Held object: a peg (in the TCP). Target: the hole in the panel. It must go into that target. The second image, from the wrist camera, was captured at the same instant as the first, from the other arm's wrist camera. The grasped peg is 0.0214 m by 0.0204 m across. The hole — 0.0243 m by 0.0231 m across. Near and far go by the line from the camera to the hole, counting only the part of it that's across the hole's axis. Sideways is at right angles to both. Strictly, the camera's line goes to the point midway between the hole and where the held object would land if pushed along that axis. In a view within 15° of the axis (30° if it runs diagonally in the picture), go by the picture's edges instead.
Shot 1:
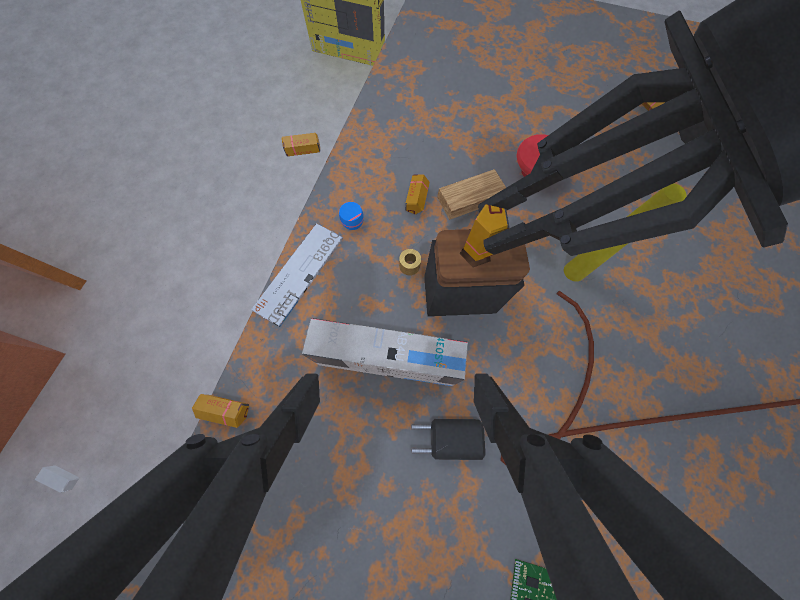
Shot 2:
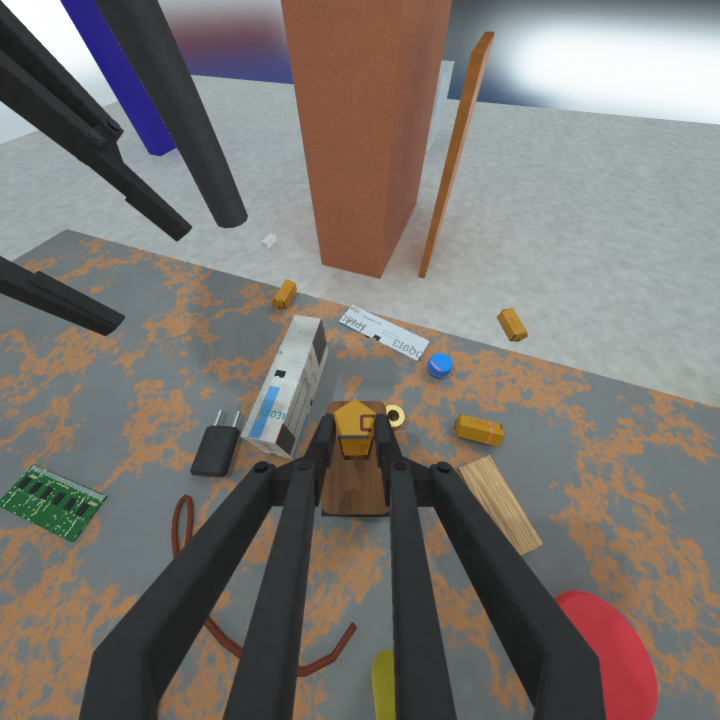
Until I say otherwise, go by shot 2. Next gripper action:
It's lined up and straight, so guide it straight in.
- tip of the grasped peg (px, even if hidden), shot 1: (478, 248)
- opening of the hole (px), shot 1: (476, 252)
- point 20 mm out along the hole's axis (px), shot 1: (482, 239)
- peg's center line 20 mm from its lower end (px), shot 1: (485, 234)
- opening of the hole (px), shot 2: (356, 442)
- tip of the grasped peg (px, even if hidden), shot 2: (355, 440)
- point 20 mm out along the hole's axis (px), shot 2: (355, 434)
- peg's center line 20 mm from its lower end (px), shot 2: (355, 431)
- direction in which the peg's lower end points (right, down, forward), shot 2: [0.01, 0.53, 0.85]
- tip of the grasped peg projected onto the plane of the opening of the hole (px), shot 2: (356, 443)
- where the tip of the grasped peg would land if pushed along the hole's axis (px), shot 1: (476, 252)
